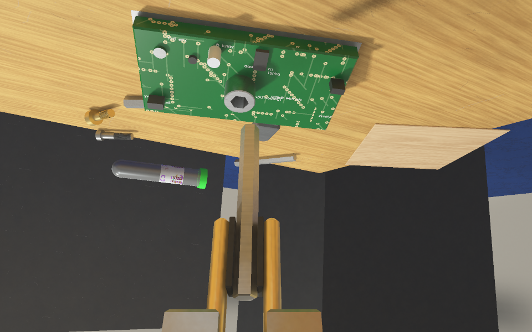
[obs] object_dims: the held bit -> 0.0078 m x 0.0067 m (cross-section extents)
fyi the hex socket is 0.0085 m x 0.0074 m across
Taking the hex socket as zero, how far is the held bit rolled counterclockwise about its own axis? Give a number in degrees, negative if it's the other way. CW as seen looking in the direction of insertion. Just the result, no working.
9

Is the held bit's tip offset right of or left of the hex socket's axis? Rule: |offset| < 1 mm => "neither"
Right

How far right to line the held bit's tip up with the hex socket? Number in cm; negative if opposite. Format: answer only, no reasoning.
-0.52
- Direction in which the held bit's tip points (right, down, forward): [0.00, -0.82, 0.57]
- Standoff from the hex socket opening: 1.96 cm
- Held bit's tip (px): [250, 128]
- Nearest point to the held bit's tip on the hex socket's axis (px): [237, 135]

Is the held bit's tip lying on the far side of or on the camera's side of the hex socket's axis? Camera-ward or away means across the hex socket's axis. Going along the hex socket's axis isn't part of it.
Camera's side

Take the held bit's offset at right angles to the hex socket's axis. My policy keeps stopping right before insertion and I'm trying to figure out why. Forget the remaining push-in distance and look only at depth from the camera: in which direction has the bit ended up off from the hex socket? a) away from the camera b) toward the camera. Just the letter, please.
b
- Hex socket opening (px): [239, 102]
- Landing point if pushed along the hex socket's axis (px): [251, 95]
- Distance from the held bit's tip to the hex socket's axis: 0.70 cm
